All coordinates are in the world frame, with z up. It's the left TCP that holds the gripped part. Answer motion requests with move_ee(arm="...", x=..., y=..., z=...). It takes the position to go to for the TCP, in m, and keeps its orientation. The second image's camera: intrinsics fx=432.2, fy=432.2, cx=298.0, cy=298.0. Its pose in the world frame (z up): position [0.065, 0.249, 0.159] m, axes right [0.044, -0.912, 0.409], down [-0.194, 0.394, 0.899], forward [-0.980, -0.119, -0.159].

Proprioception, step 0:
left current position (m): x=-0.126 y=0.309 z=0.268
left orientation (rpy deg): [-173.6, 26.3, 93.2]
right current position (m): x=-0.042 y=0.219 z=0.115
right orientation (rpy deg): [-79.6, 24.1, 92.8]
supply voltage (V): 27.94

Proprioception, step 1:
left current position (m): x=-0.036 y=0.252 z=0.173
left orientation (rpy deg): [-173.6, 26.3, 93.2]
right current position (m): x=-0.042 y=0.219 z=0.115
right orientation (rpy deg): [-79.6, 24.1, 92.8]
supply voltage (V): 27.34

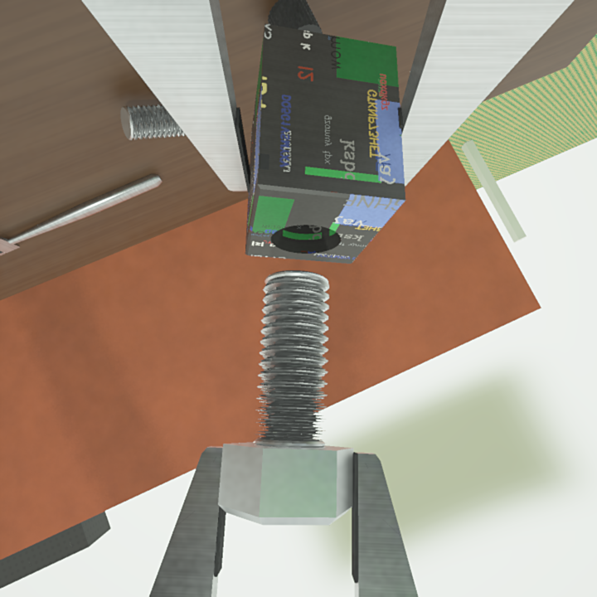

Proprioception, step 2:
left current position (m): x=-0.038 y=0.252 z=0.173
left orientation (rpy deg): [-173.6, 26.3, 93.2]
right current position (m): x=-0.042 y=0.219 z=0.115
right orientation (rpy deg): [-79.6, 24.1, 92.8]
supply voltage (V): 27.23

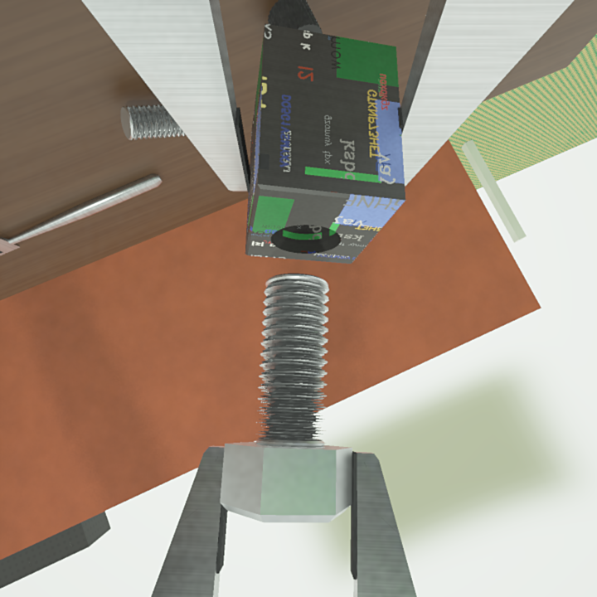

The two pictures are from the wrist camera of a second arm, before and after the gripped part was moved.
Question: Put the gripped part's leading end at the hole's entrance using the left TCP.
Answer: move_ee(arm="left", x=-0.035, y=0.246, z=0.165)
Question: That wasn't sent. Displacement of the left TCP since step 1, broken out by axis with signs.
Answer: x=-0.002 y=0.000 z=0.000
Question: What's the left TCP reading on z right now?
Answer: 0.173
